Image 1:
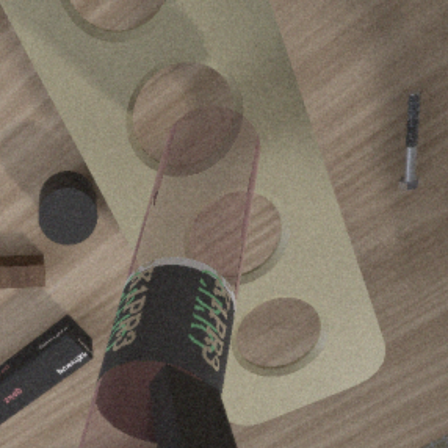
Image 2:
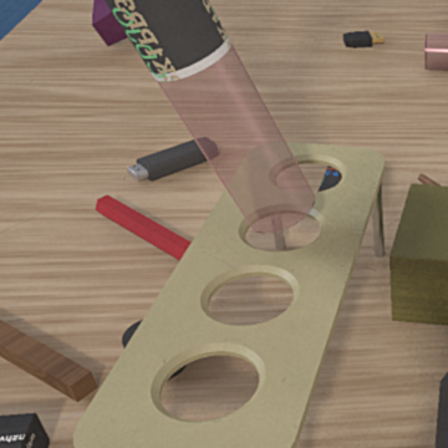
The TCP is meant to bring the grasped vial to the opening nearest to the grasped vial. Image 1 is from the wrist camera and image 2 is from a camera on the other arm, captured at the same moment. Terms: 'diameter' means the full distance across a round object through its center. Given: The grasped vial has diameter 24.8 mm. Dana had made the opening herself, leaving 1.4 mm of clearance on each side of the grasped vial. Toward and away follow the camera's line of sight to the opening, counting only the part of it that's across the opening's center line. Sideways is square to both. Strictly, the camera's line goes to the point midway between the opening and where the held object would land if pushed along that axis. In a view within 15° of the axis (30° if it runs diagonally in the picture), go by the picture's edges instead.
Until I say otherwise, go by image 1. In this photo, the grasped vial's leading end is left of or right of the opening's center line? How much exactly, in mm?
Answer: Right, 4.0 mm

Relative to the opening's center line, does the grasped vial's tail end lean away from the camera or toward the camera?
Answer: Away

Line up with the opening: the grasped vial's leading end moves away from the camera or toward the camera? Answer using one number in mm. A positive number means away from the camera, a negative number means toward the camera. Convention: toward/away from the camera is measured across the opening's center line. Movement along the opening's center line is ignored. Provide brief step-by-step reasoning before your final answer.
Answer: Image 1: tip at [212, 148], opening at [184, 118]
Image 2: tip at [283, 212], opening at [282, 226]
Let g be the gap along the axis, d the offset away from image 1's camera, and s the offset to the right in image 1
s ≈ 4.0 mm
In image 1 it looks 9.9 mm out along the axis: 0.32 g + 0.95 d - 0.02 s = 9.9
In image 2 it looks 5.0 mm out along the axis: 0.83 g - 0.51 d - 0.21 s = 5.0
Solving: g = 11.2 mm, d = 6.7 mm
So: -6.7

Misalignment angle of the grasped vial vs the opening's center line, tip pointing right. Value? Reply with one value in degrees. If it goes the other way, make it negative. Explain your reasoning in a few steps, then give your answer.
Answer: Tip at [212, 148]
50 mm back along its center line: [184, 274]
If it were straight, that would be at [246, 230]
The difference has a component of 74.1 px left
At about 4.7 px/mm, that's 74.1 / 4.7 = 15.8 mm
Its tail end leans asin(15.8 / 50) = 18° that way, so its tip points right
So: 18
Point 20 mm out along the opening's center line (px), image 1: [193, 144]
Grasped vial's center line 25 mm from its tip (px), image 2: [249, 153]
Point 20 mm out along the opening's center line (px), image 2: [275, 179]
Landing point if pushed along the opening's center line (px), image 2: [287, 237]
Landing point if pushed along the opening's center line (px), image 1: [206, 134]

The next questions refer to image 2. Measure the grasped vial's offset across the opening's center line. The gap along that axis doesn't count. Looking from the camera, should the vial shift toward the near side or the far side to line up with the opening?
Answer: Far side

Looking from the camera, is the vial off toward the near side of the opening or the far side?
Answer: Near side
